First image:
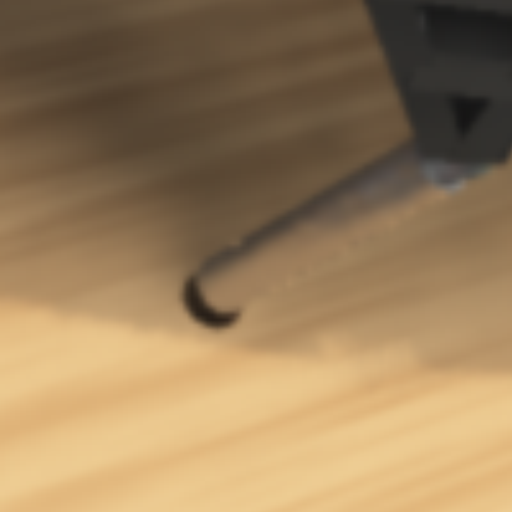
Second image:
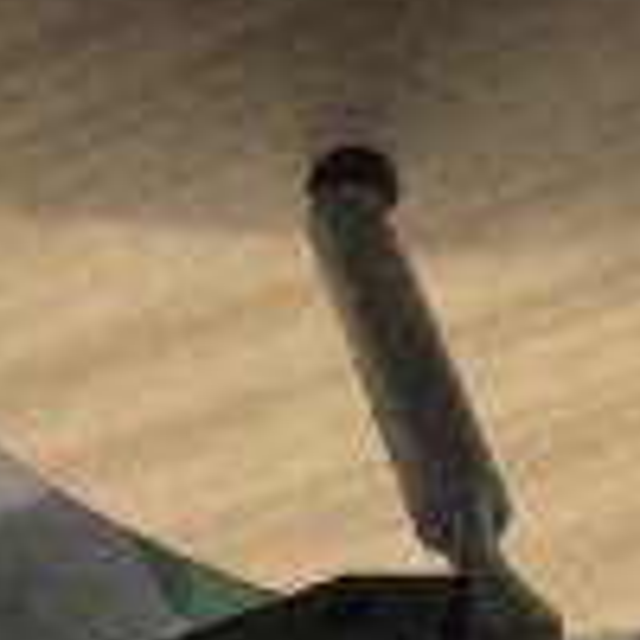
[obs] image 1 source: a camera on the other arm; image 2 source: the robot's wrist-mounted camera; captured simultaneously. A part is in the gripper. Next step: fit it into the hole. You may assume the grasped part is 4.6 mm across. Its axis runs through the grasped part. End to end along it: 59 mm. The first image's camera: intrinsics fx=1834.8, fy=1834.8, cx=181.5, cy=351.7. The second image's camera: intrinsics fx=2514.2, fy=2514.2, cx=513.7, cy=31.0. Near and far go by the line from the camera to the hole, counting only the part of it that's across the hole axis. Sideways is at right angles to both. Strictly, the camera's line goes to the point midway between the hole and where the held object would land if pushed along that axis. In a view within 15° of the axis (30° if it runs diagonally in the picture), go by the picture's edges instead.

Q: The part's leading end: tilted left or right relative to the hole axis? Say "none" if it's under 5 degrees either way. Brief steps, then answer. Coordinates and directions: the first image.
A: Leading end at (218, 286)
20 mm back along its center line: (384, 192)
If it were straight, that would be at (319, 162)
The difference has a component of 69.5 px right
At about 14.63 px/mm, that's 69.5 / 14.63 = 4.8 mm
Its back end leans asin(4.8 / 20) = 14° that way, so its leading end points left
=> Left
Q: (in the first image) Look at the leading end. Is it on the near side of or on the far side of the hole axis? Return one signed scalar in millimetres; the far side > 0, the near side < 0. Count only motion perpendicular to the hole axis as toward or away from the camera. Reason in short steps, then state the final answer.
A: The first image: leading end at (218, 286), hole at (213, 299)
The second image: leading end at (343, 212), hole at (354, 186)
Let g be the gap along the axis, d the offset away from the first image's camera, and s the offset to the right in the first image
s ≈ -0.3 mm
In the first image it looks 1.1 mm out along the axis: 0.53 g + 0.85 d = 1.1
In the second image it looks 1.5 mm out along the axis: 0.49 g - 0.73 d + 0.48 s = 1.5
Solving: g = 2.7 mm, d = -0.4 mm
=> -0.4
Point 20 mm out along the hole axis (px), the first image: (310, 179)
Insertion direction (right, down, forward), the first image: [-0.32, 0.39, 0.86]
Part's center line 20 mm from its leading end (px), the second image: (432, 438)
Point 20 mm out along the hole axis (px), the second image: (338, 390)
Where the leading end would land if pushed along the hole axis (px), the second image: (345, 189)
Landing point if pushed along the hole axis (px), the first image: (207, 300)
